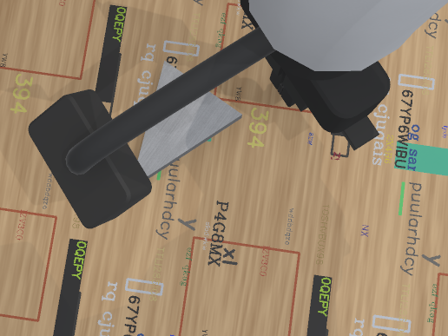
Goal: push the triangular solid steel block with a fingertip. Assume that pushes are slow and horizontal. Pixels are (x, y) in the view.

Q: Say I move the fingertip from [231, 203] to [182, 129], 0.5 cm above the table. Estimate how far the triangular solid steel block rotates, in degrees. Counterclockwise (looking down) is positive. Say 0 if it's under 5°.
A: 0
